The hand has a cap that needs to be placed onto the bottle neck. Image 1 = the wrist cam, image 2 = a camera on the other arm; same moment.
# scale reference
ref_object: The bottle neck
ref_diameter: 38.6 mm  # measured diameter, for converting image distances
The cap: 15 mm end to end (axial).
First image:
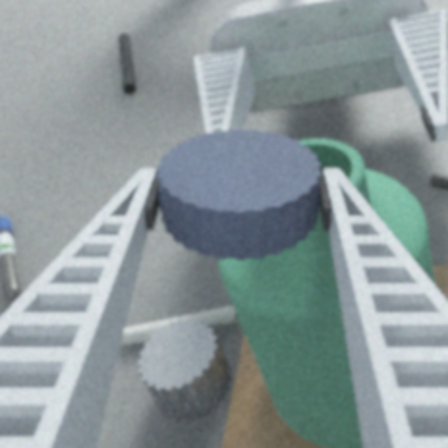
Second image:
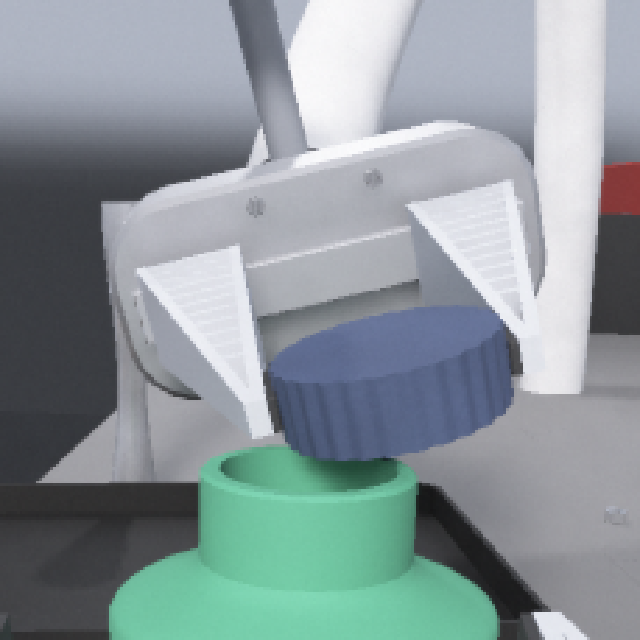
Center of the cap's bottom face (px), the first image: [240, 209]
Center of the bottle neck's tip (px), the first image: [302, 173]
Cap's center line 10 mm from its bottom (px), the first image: [239, 179]
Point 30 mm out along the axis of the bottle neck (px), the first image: [280, 92]
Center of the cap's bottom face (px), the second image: [397, 414]
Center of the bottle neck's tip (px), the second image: [308, 468]
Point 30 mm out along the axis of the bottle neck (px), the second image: [314, 295]
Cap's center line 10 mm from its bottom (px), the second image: [388, 365]
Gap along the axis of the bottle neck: 6.1 mm
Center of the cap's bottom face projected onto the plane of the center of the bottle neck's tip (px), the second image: [396, 445]
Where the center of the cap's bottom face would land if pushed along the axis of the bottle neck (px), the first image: [245, 225]

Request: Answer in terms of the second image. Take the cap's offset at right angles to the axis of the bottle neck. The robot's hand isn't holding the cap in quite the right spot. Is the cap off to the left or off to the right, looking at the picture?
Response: It's off to the right.

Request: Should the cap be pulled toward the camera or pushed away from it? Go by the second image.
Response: pulled

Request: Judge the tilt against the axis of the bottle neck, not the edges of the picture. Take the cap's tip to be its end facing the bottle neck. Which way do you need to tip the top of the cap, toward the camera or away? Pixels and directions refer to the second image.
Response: away

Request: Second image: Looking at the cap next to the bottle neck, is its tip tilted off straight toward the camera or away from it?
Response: Its tip is tilted off away from the camera.

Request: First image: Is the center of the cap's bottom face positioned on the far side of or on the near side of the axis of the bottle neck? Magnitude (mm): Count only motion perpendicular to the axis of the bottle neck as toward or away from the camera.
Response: Near side, 16.0 mm

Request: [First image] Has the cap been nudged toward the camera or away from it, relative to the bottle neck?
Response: Toward it
